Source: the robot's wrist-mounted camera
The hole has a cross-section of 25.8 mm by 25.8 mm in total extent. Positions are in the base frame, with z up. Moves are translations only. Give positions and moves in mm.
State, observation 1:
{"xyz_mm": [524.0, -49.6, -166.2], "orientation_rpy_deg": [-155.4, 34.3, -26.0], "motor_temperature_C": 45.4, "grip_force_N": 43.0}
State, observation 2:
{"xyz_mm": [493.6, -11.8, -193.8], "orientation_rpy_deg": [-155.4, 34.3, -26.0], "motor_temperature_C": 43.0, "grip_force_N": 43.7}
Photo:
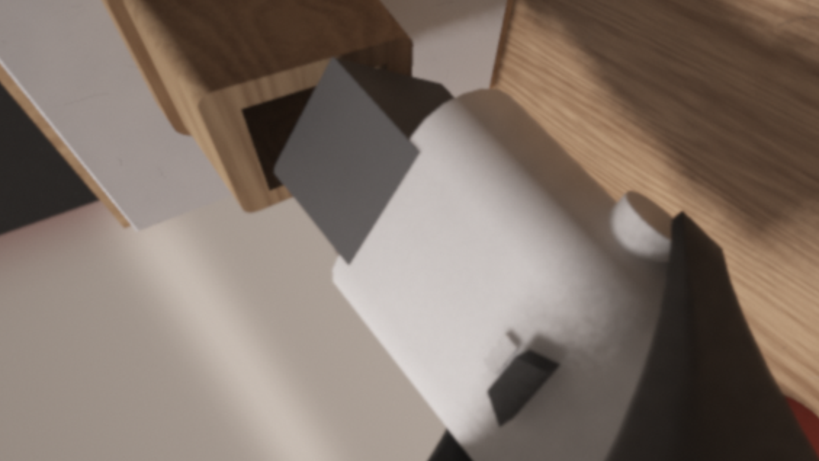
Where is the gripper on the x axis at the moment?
493.6
